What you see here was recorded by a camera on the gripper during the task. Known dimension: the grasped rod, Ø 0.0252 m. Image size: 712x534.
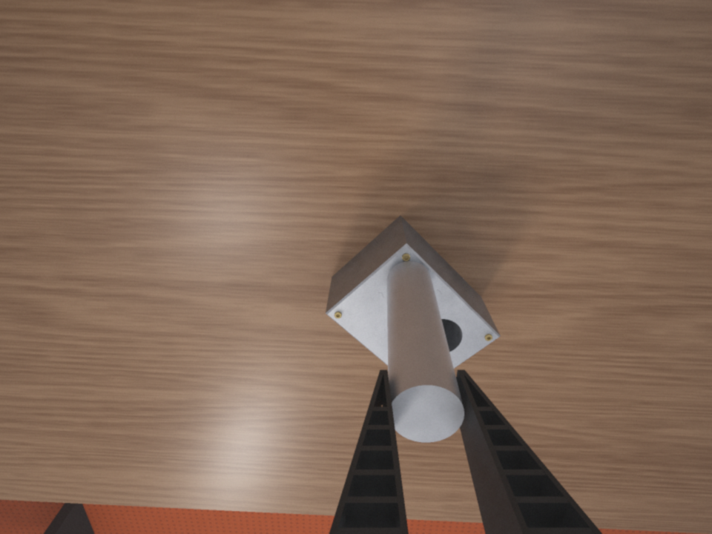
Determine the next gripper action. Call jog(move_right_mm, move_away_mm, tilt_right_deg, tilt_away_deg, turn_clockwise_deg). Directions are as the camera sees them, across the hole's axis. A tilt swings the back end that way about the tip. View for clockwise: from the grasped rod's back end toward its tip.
jog(10.7, 43.3, 1, 2, 0)
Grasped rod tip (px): [408, 281]
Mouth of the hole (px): [440, 336]
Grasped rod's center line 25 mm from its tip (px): [411, 303]
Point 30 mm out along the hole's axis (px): [449, 369]
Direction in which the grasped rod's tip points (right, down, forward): [0.07, -0.41, 0.91]
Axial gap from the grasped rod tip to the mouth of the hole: 2 mm
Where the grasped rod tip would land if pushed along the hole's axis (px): [408, 280]
